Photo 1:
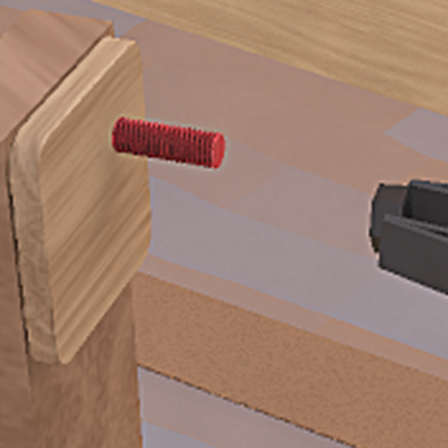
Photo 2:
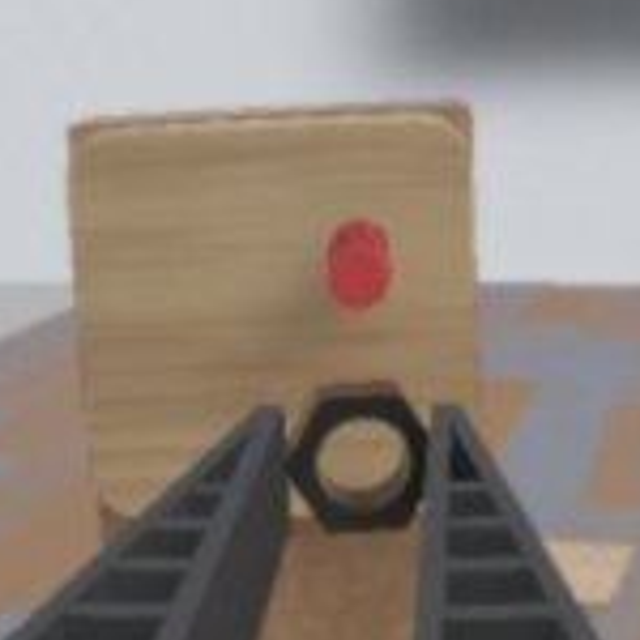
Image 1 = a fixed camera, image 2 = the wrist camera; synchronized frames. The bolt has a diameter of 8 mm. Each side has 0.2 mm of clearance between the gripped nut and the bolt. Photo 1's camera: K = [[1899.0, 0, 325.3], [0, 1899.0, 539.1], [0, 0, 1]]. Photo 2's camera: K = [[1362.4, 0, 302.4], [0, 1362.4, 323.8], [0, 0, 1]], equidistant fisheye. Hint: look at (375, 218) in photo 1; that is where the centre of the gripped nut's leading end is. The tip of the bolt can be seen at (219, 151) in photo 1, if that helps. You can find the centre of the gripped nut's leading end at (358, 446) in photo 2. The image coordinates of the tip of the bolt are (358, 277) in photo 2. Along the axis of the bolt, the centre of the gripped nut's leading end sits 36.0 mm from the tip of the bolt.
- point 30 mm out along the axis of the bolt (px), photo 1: (350, 173)
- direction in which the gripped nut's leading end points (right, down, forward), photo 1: [-0.97, -0.11, 0.20]
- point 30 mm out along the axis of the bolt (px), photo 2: (357, 333)
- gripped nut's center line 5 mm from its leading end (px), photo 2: (362, 460)
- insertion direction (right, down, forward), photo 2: [0.04, -0.21, 0.98]
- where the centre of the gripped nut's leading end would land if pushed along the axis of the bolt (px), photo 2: (359, 356)
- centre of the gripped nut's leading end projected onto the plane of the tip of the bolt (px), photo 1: (220, 191)

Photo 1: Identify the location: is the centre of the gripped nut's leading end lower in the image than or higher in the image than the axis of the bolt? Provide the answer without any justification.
lower

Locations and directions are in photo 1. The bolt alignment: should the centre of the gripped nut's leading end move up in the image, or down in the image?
up

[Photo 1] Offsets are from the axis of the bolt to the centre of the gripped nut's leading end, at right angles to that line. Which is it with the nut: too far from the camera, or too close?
Too far from the camera, 5 mm.

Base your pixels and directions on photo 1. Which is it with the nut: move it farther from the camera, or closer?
Move it closer to the camera, 5 mm.

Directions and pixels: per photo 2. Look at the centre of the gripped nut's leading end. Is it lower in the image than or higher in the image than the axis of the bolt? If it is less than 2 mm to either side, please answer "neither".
lower

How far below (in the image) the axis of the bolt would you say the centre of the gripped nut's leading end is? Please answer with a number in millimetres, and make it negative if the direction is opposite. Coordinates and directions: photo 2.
10
